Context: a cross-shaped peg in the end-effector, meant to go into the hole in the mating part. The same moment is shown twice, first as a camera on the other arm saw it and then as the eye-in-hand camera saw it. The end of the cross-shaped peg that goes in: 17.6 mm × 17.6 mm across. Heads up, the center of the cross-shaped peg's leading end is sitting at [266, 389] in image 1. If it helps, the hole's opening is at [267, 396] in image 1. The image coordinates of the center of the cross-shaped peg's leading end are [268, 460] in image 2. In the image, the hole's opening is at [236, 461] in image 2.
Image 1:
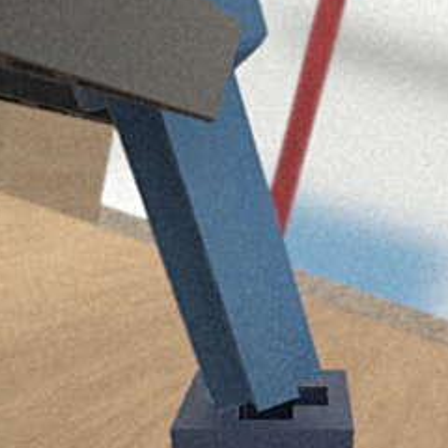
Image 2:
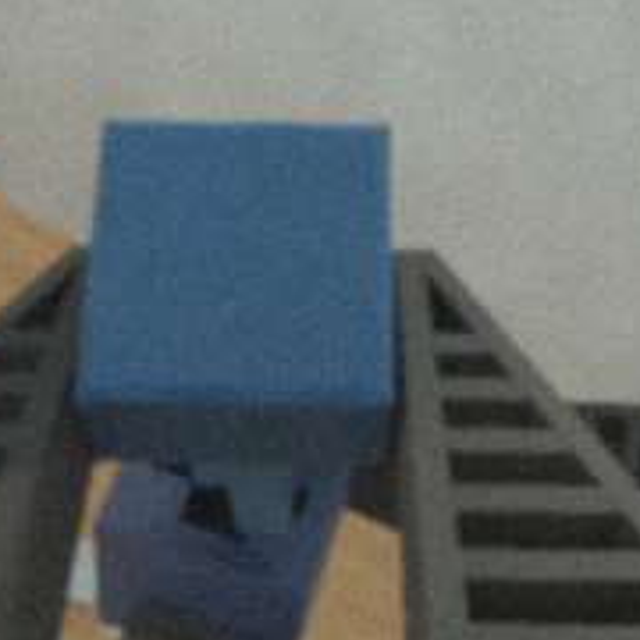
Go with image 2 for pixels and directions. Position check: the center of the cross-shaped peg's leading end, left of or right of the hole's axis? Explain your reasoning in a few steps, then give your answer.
Tip at [268, 460], hole at [236, 461]
Gap along the axis ≈ 2.7 mm
Pushed straight in, it lands at [266, 470]
Its miss has a component of 31.2 px right
Scale that way ≈ 7.95 px/mm
Offset = 31.2 / 7.95 = 3.9 mm
Final answer: right
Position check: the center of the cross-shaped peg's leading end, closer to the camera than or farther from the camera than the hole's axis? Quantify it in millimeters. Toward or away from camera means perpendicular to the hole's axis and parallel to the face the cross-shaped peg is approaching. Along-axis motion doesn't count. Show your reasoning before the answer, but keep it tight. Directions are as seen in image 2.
Image 2: tip at [268, 460], hole at [236, 461]
Image 1: tip at [266, 389], hole at [267, 396]
Let g be the gap along the axis, d the offset away from image 2's camera, and s the offset to the right in image 2
s ≈ 3.9 mm
In image 2 it looks 0.6 mm out along the axis: 0.48 g + 0.88 d - 0.02 s = 0.6
In image 1 it looks 1.1 mm out along the axis: 0.93 g + 0.05 d - 0.35 s = 1.1
Solving: g = 2.7 mm, d = -0.7 mm
Final answer: 0.7 mm closer
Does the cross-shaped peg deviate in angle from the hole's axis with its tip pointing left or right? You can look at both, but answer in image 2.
right
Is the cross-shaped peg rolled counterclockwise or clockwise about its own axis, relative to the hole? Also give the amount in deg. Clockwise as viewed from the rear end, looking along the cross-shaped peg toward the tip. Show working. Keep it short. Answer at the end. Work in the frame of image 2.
Across its tip, its midline runs from [197, 459] to [339, 460]
Matched to the hole, that would run from [201, 438] to [335, 481]
So it's rolled about 17° counterclockwise
Final answer: 17 degrees counterclockwise
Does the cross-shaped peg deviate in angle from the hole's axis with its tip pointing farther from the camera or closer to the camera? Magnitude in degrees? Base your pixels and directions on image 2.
15 degrees farther
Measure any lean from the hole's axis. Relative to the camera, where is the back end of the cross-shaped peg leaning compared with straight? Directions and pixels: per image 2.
Toward the camera
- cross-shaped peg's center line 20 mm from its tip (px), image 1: [227, 267]
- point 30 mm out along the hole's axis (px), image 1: [263, 210]
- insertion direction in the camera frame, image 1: [0.00, 0.94, 0.34]
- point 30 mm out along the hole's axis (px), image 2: [251, 327]
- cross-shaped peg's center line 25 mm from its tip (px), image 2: [260, 402]
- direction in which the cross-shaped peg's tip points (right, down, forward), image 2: [-0.01, 0.47, 0.88]
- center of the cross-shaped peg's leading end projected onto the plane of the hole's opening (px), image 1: [266, 404]
